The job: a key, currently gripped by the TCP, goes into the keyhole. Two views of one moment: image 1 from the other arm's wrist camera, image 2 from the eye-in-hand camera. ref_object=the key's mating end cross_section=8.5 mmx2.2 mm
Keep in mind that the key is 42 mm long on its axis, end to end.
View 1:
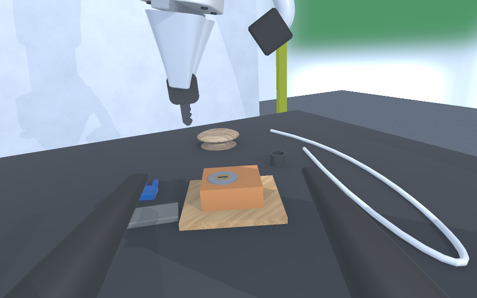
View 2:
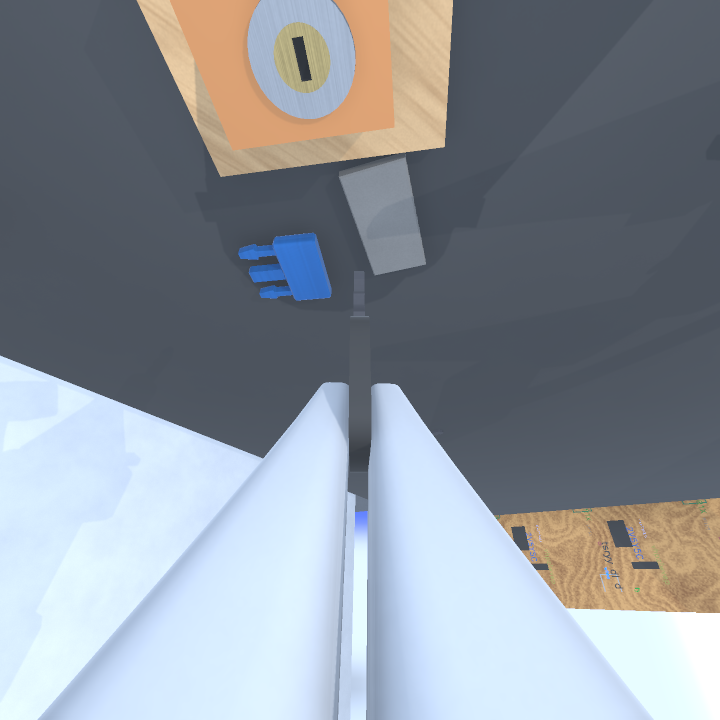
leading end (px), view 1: (188, 125)
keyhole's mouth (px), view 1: (222, 177)
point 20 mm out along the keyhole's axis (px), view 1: (221, 156)
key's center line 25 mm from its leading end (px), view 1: (183, 95)
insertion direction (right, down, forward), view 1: [0.05, 0.95, 0.32]
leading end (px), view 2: (358, 274)
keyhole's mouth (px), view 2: (302, 59)
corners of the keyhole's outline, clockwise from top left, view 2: (291, 38), (302, 36), (312, 80), (301, 81)
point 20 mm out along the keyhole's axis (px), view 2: (292, 92)
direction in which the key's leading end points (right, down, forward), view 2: [0.00, -0.86, 0.51]
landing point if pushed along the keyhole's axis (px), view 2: (362, 151)
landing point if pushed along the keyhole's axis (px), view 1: (195, 184)
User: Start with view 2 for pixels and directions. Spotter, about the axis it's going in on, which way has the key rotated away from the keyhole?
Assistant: Clockwise
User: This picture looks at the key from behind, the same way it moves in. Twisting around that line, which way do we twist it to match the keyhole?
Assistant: Counterclockwise.
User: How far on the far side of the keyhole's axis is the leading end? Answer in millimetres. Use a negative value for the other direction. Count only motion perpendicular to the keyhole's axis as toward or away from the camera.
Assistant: +19.1
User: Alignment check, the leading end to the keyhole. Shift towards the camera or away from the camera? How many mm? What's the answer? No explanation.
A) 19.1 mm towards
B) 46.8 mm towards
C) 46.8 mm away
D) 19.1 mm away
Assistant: A
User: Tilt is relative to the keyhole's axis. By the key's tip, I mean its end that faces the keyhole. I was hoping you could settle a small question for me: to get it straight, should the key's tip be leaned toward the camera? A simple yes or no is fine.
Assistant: No
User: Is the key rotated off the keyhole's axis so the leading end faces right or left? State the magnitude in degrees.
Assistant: left, 2°
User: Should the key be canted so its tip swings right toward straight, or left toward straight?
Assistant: Right
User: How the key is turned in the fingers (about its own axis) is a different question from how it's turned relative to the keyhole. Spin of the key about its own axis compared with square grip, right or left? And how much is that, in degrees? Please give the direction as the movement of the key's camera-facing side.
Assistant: 0°
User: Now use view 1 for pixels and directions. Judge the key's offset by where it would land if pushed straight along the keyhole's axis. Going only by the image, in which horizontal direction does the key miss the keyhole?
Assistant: Leftward
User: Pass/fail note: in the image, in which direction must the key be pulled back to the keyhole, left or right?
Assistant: Right
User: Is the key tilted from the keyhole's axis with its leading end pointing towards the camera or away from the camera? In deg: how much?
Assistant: away, 1°
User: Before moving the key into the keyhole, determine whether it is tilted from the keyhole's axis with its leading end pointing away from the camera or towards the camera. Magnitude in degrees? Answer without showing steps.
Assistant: away, 1°
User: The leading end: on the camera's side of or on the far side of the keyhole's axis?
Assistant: camera's side
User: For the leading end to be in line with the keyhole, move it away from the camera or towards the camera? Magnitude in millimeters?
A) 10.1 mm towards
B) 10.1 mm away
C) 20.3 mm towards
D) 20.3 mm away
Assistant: B
